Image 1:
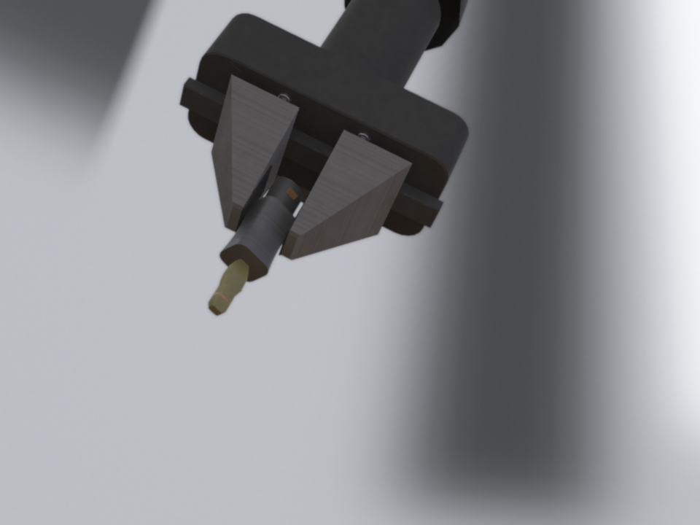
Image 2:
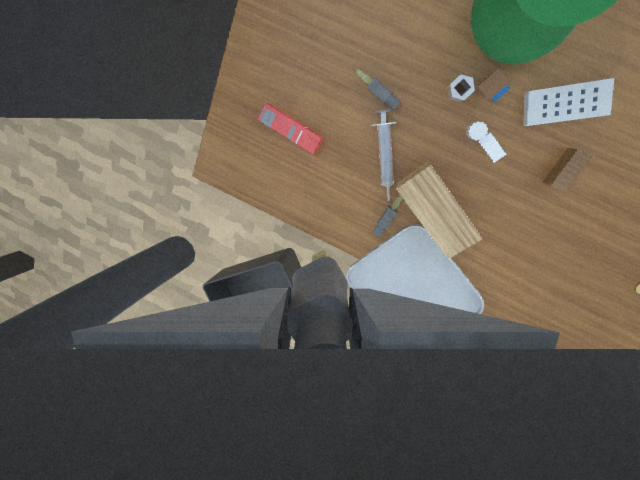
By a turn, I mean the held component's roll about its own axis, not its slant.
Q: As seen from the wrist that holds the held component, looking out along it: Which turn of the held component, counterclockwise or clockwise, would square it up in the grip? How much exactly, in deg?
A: clockwise, 30 deg

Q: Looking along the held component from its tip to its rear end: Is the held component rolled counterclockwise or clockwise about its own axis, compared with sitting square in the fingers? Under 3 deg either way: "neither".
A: clockwise

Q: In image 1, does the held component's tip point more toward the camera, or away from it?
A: toward
